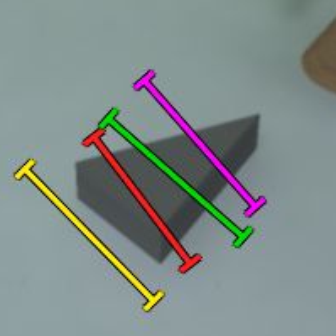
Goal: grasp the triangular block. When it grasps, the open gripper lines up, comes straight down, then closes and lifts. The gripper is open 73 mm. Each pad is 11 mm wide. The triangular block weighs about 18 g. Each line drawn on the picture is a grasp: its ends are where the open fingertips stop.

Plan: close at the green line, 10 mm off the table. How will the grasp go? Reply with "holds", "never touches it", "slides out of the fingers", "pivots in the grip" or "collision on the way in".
holds
